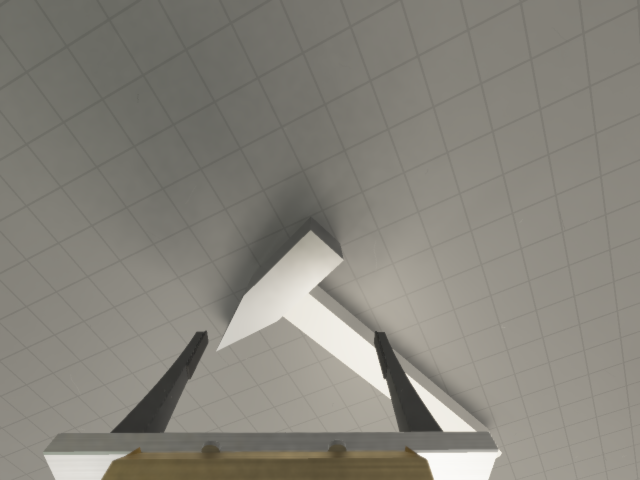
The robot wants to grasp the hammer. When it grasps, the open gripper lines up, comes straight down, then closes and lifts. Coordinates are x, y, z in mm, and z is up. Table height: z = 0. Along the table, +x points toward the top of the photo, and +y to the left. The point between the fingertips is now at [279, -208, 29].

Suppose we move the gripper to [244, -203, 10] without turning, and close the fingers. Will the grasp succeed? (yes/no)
no

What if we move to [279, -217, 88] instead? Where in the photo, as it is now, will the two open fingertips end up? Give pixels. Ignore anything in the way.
[168, 473] and [441, 471]
